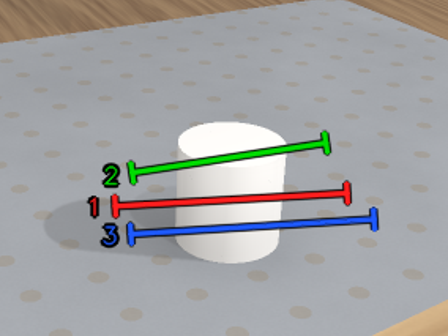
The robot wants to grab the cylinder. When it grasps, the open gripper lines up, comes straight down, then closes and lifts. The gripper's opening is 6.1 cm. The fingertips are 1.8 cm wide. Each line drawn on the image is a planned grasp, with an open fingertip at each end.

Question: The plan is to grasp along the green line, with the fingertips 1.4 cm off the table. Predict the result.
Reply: A finger catches its edge, and pushes it aside.
